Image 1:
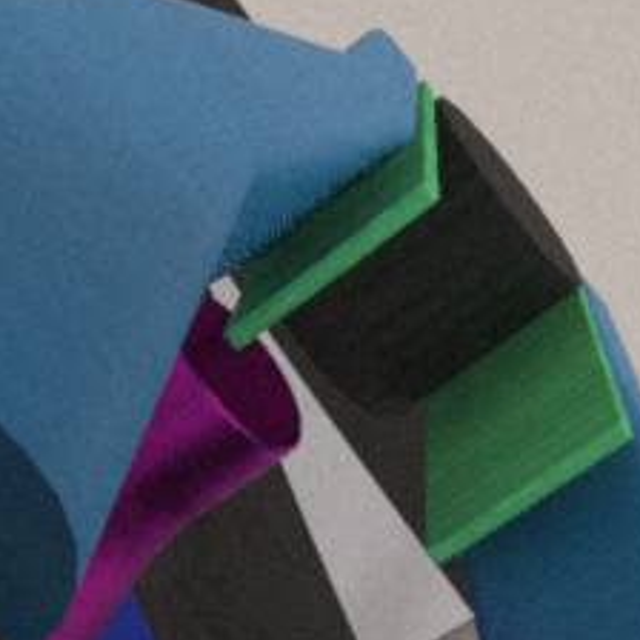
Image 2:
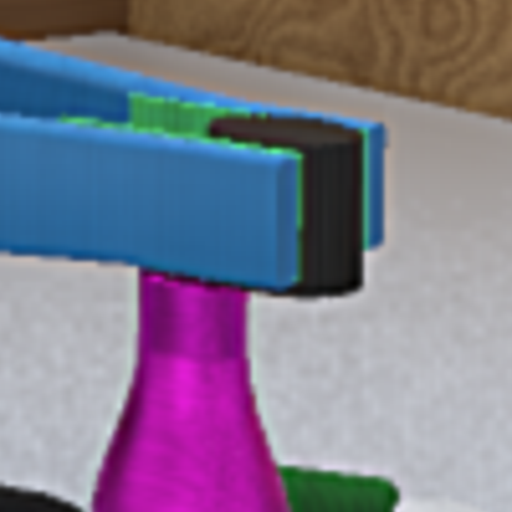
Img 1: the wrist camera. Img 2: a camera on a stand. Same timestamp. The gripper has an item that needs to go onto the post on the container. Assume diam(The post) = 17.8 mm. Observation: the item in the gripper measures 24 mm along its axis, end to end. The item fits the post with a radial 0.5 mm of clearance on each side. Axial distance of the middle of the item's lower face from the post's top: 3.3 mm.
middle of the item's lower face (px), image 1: (330, 325)
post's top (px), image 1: (241, 368)
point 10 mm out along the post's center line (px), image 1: (325, 307)
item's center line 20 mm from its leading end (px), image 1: (480, 213)
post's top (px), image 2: (193, 272)
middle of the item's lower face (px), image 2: (282, 279)
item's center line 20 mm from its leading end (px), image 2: (284, 154)
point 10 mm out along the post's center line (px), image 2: (194, 211)
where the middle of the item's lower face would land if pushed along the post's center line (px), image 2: (282, 299)
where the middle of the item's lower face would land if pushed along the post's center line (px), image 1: (306, 342)

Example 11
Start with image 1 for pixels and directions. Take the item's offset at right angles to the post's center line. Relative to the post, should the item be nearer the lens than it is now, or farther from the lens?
Nearer

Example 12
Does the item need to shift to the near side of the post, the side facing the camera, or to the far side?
near
